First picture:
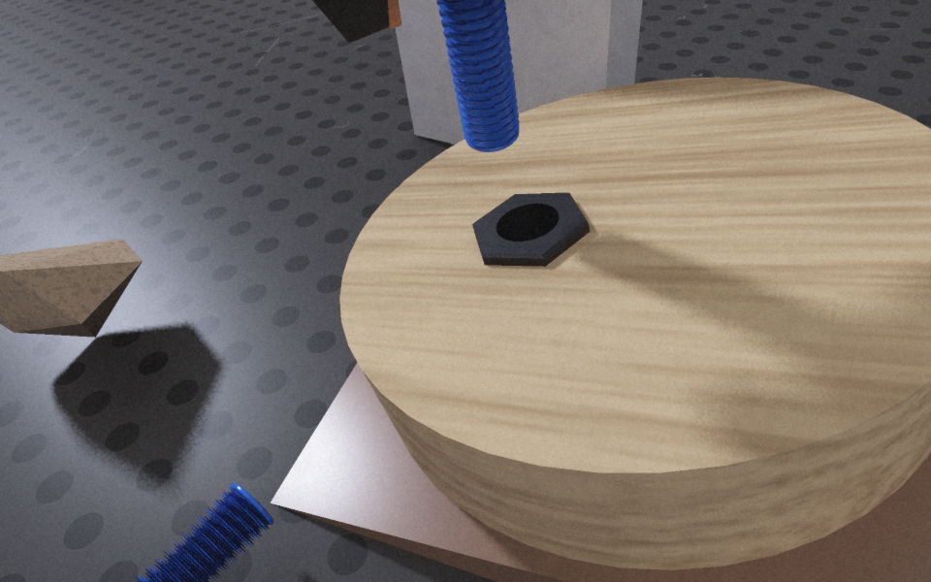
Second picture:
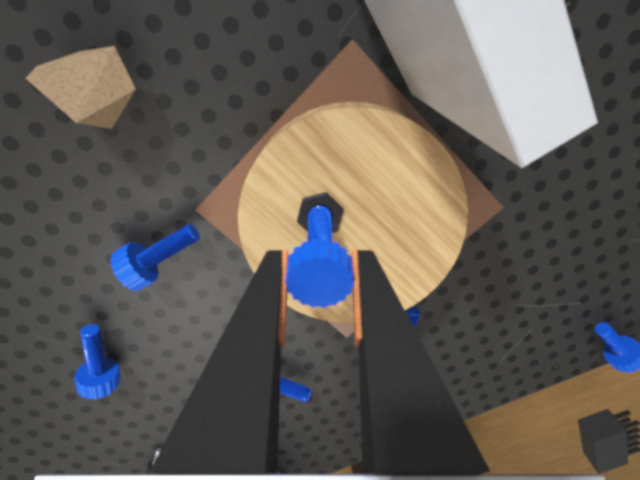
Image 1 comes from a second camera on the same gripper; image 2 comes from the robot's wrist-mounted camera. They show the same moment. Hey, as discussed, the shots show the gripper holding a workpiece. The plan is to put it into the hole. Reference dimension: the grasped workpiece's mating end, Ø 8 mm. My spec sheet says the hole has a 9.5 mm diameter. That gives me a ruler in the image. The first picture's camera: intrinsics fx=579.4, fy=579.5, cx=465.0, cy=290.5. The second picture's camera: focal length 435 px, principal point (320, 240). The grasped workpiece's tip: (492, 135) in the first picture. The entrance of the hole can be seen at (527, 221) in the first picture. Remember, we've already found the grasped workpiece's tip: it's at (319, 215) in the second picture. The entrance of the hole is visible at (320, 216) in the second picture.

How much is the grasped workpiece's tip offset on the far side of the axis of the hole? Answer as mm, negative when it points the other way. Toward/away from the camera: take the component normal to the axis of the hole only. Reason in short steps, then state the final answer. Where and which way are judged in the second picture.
The second picture: tip at (319, 215), hole at (320, 216)
The first picture: tip at (492, 135), hole at (527, 221)
Let g be the gap along the axis, d the offset away from the second picture's camera, and s the offset to the right in the second picture
s ≈ -0.1 mm
In the second picture it looks -0.3 mm out along the axis: 0.34 g + 0.94 d = -0.3
In the first picture it looks 13.0 mm out along the axis: 0.83 g - 0.52 d + 0.19 s = 13.0
Solving: g = 12.6 mm, d = -4.9 mm
Answer: -4.9
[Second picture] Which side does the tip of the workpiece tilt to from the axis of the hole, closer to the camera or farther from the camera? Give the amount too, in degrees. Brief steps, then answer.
Tip at (319, 215)
30 mm back along its center line: (319, 273)
If it were straight, that would be at (319, 251)
The difference has a component of 23.5 px farther from the camera
At about 3.22 px/mm, that's 23.5 / 3.22 = 7.3 mm
Its tail end leans asin(7.3 / 30) = 14° that way, so its tip points closer to the camera
Answer: Closer, 14°
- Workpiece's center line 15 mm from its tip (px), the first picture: (476, 35)
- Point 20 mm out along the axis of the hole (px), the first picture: (495, 93)
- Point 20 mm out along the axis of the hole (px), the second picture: (320, 236)
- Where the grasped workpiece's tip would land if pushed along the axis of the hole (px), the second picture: (319, 203)
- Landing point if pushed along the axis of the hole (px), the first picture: (511, 209)
